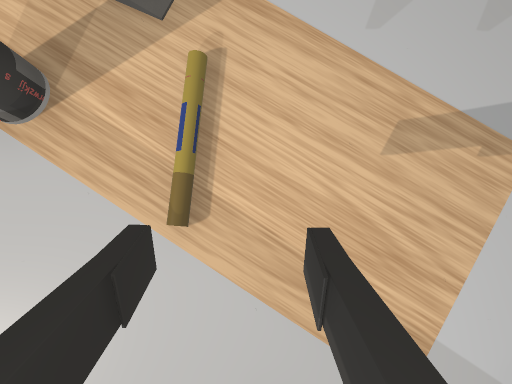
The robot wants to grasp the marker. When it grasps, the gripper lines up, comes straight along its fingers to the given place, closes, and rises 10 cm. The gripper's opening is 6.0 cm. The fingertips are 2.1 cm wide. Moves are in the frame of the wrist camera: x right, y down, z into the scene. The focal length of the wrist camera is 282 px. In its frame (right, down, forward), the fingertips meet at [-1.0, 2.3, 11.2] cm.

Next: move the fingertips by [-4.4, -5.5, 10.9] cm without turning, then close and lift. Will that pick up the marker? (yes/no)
yes
